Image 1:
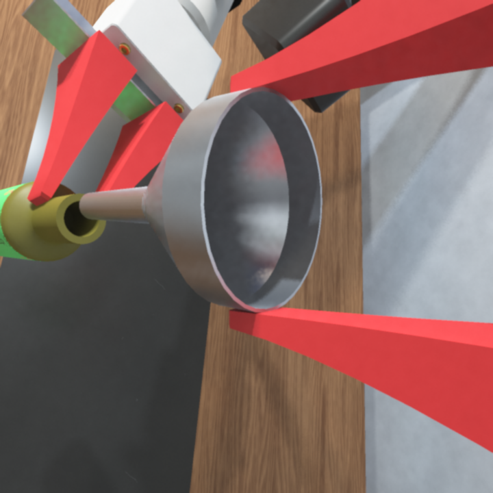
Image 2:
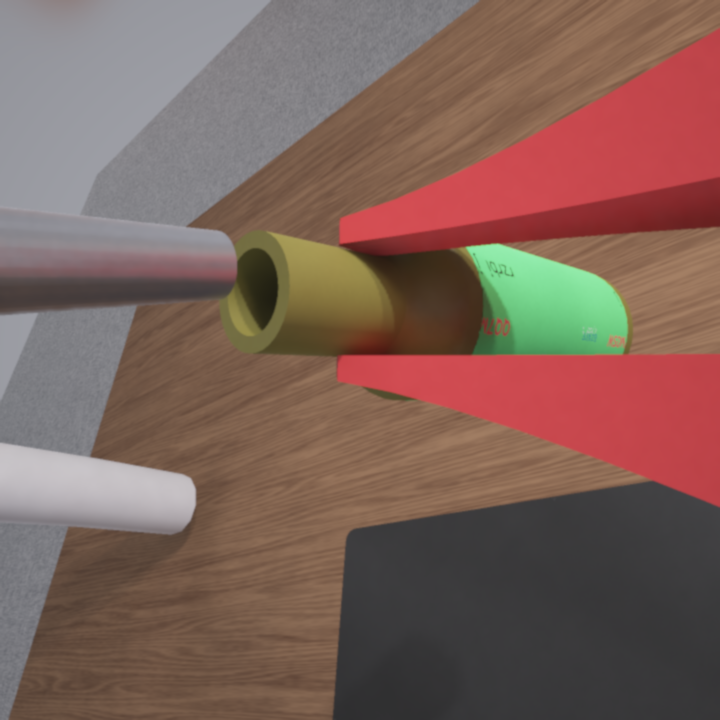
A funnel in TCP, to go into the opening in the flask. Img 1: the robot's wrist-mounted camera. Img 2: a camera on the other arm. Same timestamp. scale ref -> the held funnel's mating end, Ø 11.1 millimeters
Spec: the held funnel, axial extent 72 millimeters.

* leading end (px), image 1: (91, 206)
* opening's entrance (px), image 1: (82, 218)
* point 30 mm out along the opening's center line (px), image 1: (126, 215)
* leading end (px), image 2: (217, 265)
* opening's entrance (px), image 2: (251, 292)
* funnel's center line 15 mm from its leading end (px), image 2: (101, 263)
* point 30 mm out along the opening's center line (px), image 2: (15, 261)
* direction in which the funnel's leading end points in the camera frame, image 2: [0.68, -0.11, 0.72]
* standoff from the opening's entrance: 7.7 mm
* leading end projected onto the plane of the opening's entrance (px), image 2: (265, 273)
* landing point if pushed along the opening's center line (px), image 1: (81, 207)
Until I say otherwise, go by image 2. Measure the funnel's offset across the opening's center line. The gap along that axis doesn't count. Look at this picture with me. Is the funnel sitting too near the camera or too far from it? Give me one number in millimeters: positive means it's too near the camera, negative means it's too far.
+2.9 mm
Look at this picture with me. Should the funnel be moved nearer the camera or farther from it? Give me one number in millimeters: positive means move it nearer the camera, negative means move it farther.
-2.9 mm
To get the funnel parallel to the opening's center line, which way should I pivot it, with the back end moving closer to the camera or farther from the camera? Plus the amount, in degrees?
3.6° farther
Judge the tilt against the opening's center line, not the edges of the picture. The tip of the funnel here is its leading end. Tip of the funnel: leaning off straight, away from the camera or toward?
Away
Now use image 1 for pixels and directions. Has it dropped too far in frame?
No
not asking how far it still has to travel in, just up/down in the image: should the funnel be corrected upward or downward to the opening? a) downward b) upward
a
